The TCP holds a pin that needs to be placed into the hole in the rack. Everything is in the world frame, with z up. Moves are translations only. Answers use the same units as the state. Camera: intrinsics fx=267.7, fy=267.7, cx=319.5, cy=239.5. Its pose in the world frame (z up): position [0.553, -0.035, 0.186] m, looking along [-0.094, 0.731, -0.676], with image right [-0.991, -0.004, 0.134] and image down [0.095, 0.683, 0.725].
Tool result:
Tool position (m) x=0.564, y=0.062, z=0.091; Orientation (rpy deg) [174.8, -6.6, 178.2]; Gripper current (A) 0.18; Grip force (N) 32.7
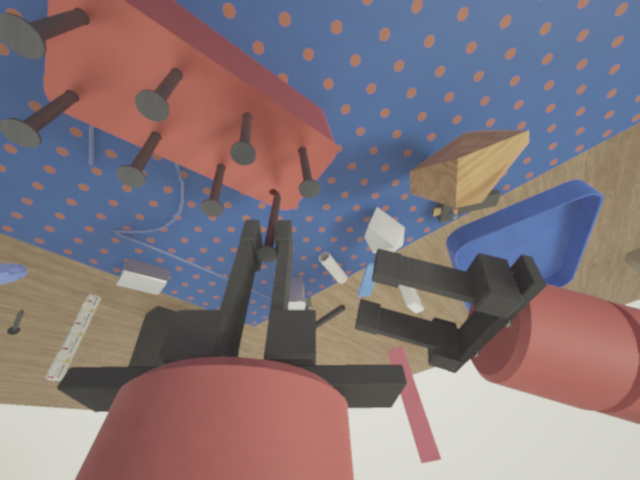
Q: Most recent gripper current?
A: 0.18 A

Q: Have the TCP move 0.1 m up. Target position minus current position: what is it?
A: x=0.000, y=0.000, z=0.100

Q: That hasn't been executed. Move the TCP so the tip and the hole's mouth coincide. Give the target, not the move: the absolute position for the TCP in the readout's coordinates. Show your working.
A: Now at x=0.564, y=0.062, z=0.091
Move by x=0.003, y=0.002, z=-0.003
x: 0.564 + 0.003 = 0.567
y: 0.062 + 0.002 = 0.064
z: 0.091 - 0.003 = 0.088
Final answer: x=0.567, y=0.064, z=0.088
